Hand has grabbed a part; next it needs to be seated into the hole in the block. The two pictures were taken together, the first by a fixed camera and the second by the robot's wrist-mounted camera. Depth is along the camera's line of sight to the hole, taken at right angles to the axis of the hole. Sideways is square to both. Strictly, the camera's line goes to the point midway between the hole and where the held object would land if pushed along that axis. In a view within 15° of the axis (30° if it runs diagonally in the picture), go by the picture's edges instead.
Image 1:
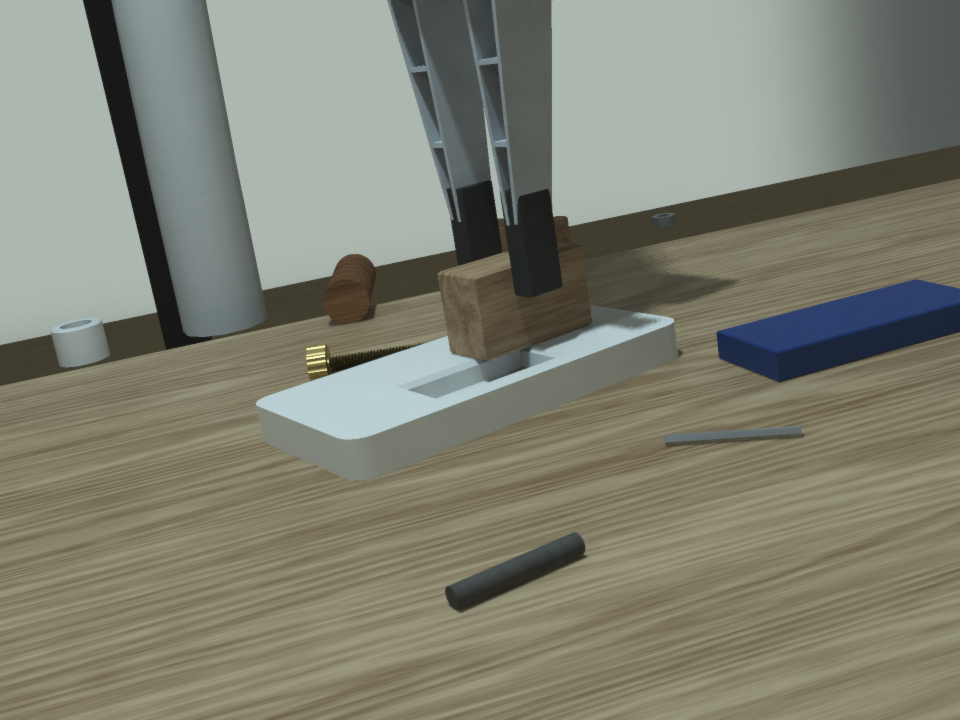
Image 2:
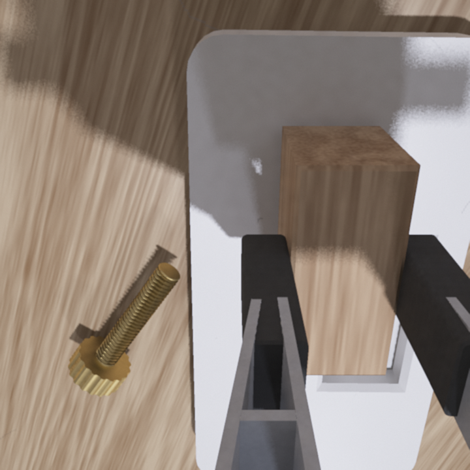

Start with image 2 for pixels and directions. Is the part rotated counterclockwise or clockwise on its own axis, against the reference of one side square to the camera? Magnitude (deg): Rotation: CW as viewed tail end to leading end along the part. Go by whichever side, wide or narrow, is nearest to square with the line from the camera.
Clockwise, 23°
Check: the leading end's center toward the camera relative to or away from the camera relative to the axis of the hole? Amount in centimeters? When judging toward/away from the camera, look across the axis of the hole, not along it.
Toward, 3.81 cm
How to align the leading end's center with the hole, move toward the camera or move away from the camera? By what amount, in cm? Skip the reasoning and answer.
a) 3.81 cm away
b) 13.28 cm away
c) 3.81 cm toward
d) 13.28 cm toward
a
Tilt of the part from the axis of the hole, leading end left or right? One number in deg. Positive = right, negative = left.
0
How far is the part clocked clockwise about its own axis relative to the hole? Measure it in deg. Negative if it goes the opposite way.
-1
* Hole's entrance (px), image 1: (482, 369)
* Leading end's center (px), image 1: (522, 338)
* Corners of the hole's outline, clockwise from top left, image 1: (403, 385), (519, 345), (560, 354), (441, 397)
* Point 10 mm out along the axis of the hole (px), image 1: (478, 344)
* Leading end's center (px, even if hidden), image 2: (322, 220)
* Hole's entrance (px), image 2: (372, 319)
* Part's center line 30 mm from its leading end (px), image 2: (343, 275)
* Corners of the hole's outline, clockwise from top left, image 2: (340, 239), (430, 240), (400, 387), (322, 387)
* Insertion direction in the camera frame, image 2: [0.00, -0.44, 0.90]
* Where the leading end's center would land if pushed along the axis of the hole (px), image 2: (322, 220)
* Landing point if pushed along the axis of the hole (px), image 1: (522, 339)
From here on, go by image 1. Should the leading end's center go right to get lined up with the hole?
No
